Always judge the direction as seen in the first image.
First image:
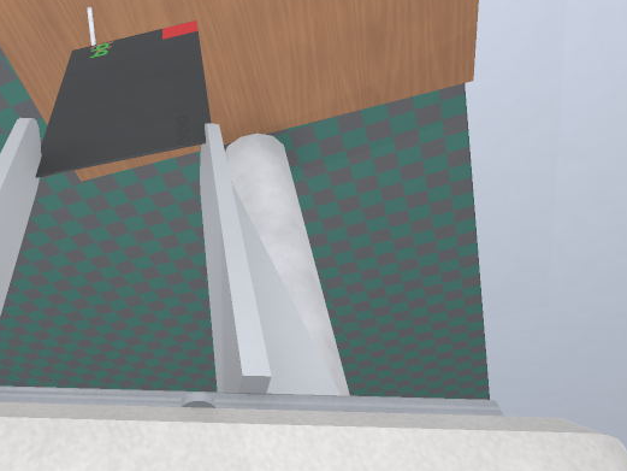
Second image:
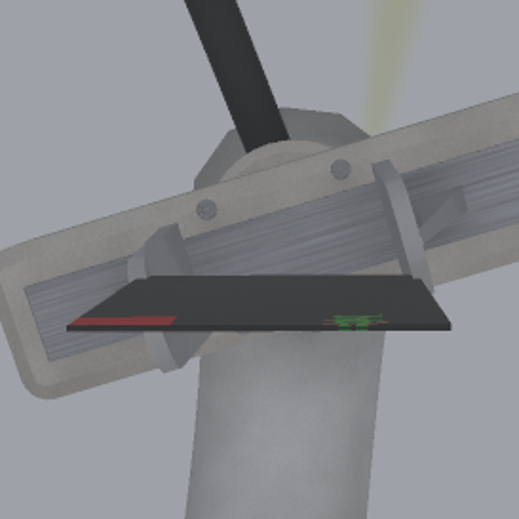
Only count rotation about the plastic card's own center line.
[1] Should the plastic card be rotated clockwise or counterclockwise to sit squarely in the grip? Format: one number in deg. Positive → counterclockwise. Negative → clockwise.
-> -16

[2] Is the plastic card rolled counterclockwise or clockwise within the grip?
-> Counterclockwise
